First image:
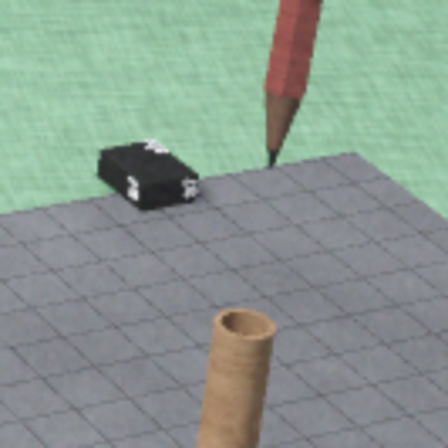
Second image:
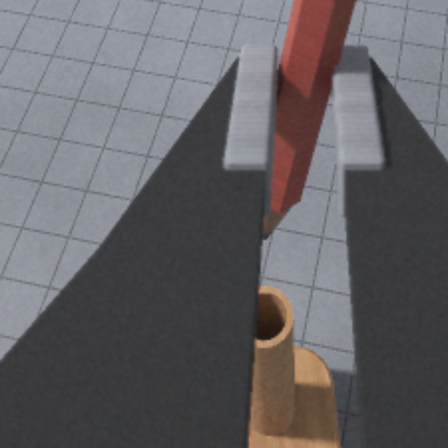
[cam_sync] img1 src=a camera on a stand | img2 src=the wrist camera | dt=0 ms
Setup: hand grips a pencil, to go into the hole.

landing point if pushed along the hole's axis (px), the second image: (269, 314)
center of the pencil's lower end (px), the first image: (270, 168)
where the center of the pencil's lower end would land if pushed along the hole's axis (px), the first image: (247, 321)
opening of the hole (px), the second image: (264, 316)
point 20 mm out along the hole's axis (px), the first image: (259, 226)
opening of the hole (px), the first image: (244, 323)

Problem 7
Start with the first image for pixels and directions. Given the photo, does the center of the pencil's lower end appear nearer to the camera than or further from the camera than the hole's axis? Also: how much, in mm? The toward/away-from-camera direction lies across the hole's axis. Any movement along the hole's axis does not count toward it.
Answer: further, 0.9 mm

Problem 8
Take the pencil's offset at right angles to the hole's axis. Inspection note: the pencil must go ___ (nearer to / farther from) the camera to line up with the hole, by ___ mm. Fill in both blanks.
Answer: Nearer to, 0.9 mm
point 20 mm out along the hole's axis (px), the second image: (261, 269)
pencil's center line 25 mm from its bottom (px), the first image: (295, 33)
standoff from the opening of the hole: 31.2 mm
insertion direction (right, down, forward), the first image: [-0.07, 0.92, 0.39]
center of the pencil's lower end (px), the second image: (264, 238)

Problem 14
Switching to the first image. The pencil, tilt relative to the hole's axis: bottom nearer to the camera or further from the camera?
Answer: nearer

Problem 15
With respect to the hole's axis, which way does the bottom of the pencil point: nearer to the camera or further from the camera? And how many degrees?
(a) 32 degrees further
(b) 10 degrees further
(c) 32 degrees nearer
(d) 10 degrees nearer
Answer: d
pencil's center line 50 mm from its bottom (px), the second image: (314, 41)

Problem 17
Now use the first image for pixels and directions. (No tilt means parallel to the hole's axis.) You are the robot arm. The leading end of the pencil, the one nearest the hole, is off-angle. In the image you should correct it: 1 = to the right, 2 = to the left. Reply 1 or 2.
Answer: 1

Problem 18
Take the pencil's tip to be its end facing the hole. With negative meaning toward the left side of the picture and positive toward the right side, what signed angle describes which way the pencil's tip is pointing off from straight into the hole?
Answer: -2°
